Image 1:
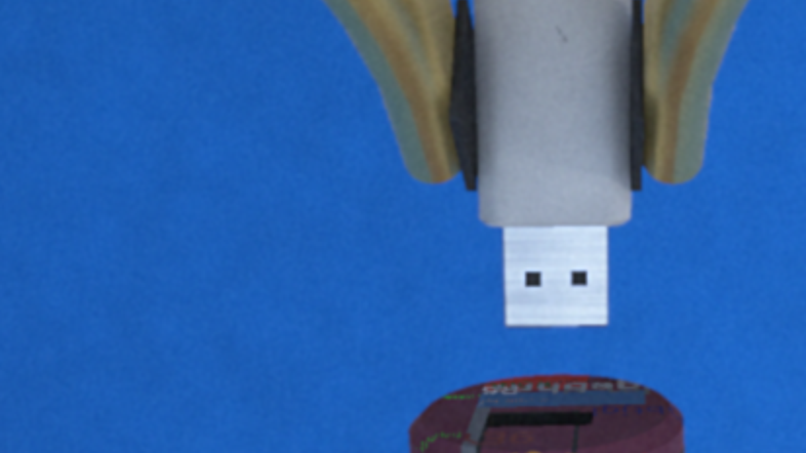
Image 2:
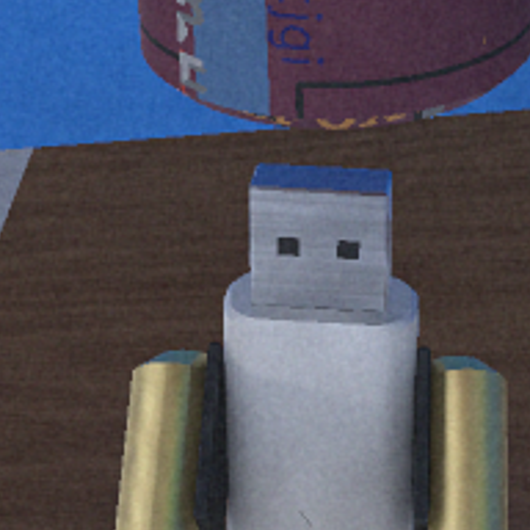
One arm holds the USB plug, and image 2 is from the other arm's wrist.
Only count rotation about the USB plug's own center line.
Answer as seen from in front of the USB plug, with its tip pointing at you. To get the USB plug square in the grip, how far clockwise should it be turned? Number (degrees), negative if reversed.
-3.6
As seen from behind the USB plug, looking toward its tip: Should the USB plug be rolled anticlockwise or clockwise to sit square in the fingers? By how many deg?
3.6 deg clockwise
